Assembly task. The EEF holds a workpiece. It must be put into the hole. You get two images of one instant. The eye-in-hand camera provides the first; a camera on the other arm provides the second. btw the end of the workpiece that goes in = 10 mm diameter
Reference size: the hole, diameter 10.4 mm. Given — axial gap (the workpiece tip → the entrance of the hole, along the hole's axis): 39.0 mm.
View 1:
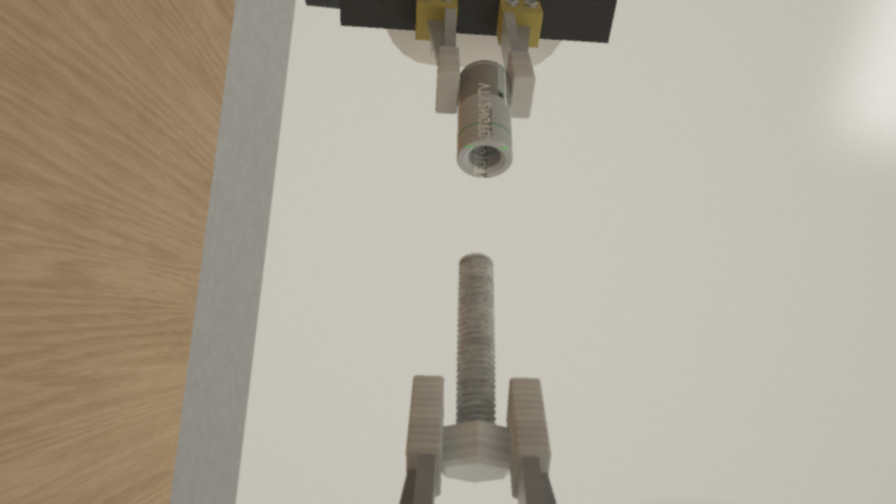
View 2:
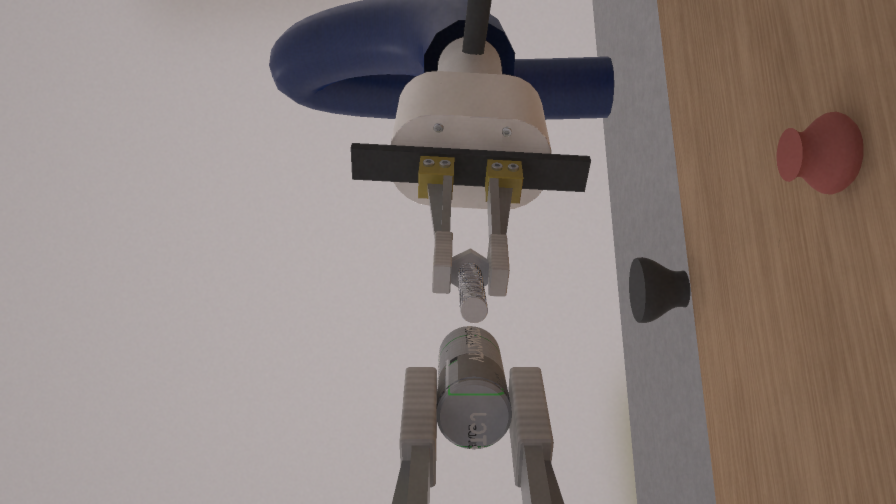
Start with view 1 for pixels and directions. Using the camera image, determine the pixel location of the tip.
(476, 262)
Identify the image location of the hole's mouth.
(484, 160)
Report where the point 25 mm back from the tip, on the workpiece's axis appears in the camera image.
(476, 342)
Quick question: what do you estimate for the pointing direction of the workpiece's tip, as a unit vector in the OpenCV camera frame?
[0.02, -0.82, 0.57]
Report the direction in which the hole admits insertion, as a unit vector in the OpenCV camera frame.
[0.02, -0.82, 0.57]
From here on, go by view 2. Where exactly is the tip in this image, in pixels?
(474, 310)
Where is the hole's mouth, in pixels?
(469, 354)
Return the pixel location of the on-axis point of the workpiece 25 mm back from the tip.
(471, 289)
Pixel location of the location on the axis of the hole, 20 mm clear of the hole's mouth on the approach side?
(467, 330)
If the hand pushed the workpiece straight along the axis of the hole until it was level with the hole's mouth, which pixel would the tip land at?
(478, 352)
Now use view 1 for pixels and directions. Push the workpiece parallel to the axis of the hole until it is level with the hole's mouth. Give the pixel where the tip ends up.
(476, 158)
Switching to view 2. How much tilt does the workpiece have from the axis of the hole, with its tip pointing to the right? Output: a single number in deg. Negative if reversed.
0.0
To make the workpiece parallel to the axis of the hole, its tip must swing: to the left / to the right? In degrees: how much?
0.0 degrees
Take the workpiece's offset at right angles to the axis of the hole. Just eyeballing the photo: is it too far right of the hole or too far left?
It's too far right.
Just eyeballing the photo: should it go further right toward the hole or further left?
It should go further left.
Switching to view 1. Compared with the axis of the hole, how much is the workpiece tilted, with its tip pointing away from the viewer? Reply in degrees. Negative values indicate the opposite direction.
0.0
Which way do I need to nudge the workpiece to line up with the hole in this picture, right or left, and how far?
Right, 2.7 mm
